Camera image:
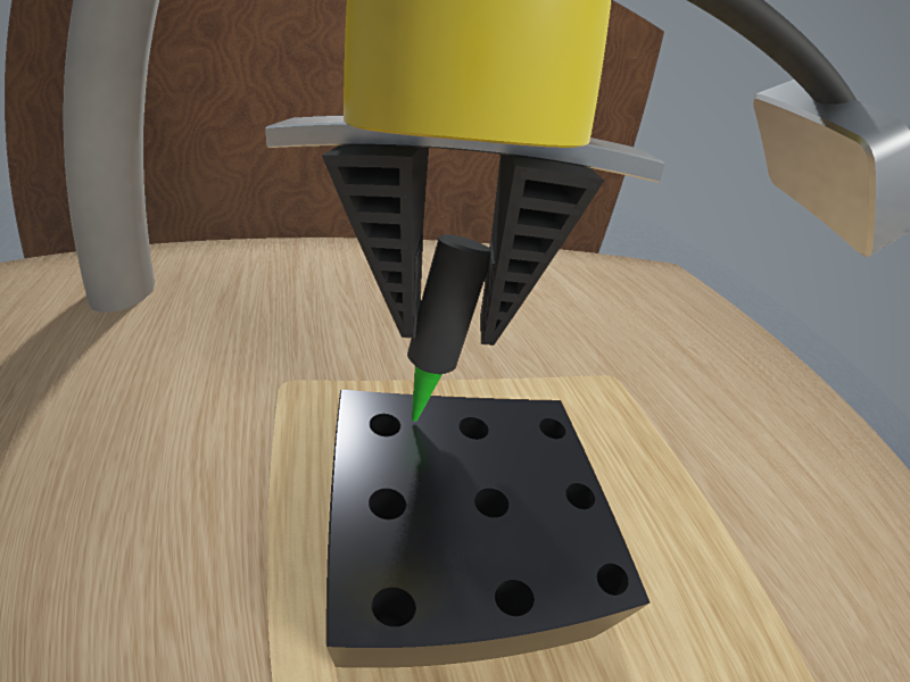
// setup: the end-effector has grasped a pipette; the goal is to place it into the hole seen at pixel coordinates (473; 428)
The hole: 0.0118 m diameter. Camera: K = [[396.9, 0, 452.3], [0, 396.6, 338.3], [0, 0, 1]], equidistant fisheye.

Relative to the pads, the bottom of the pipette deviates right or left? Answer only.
Left

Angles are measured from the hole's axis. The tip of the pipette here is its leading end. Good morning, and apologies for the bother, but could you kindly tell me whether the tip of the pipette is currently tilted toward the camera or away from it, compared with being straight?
Toward

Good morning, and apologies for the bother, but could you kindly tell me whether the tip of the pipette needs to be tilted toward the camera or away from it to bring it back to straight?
Away

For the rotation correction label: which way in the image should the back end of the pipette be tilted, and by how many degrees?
Left, 4°

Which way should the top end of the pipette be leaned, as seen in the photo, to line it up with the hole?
Left

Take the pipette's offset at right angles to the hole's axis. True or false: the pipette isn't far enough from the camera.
True
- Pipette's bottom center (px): (414, 419)
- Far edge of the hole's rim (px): (475, 417)
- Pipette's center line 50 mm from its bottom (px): (451, 294)
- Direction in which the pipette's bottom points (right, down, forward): [-0.27, 0.87, 0.40]
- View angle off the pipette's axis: 53°
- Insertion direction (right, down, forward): [-0.19, 0.82, 0.55]
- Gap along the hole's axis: 2.1 mm
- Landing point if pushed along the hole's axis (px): (413, 423)
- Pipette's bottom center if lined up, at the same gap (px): (475, 424)
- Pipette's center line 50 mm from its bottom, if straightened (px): (437, 301)
